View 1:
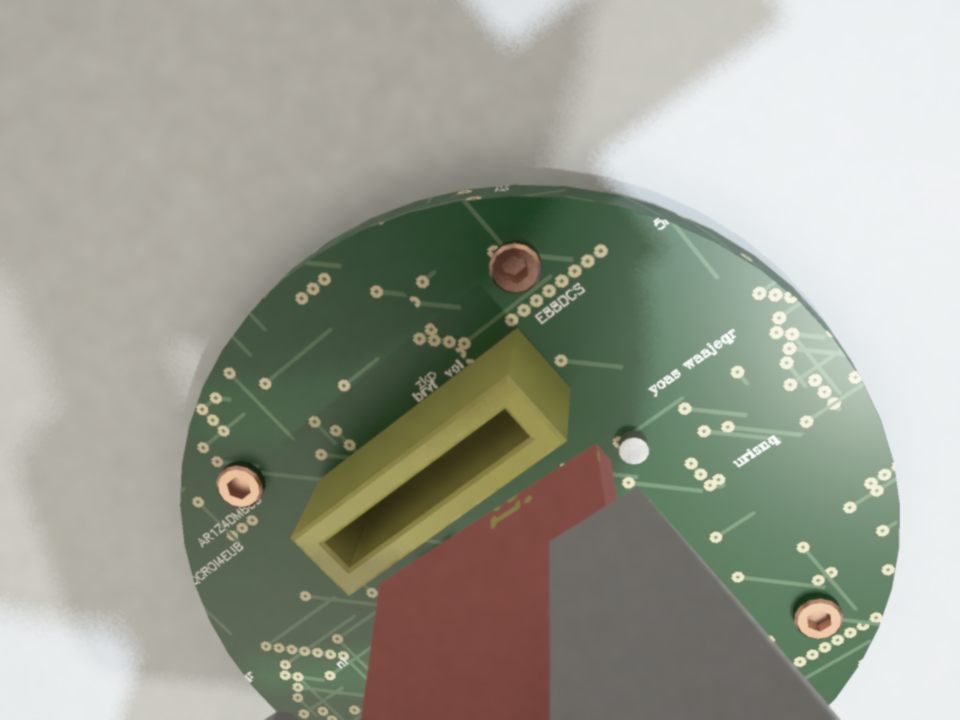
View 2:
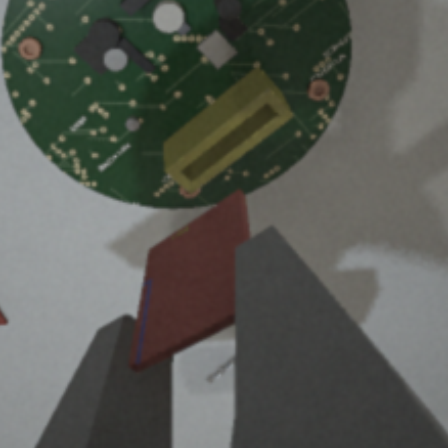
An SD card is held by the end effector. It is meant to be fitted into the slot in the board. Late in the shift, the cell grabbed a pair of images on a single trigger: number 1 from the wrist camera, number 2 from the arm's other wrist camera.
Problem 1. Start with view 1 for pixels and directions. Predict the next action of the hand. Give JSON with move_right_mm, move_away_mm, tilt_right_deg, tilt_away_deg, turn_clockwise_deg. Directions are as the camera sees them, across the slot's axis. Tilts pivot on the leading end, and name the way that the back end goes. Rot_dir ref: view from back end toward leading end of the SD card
{"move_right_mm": -6.9, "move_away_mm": 9.3, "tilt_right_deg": -6, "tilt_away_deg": -4, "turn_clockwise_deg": -3}
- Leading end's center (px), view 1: [491, 522]
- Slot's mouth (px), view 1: [423, 492]
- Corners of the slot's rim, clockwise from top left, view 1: [323, 544], [504, 409], [530, 438], [348, 569]
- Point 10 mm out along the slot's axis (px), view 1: [408, 543]
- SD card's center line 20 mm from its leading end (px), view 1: [491, 690]
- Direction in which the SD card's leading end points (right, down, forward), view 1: [0.01, -0.47, 0.88]
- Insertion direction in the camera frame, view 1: [0.10, -0.38, 0.92]
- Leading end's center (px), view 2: [195, 223]
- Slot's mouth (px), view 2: [228, 144]
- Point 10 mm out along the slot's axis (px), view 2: [234, 169]
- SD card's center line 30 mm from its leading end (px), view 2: [189, 333]
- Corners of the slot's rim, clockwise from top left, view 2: [180, 172], [267, 103], [278, 116], [191, 182]
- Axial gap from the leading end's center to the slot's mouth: 18 mm
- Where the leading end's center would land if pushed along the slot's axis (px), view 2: [190, 174]
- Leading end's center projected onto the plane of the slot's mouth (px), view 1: [507, 432]
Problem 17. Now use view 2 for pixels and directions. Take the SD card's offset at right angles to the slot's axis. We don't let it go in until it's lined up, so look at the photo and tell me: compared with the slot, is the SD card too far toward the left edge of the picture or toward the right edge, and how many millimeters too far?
Toward the left edge, 10 mm
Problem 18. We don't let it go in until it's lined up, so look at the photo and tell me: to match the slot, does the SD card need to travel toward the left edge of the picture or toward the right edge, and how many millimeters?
Toward the right edge, 10 mm
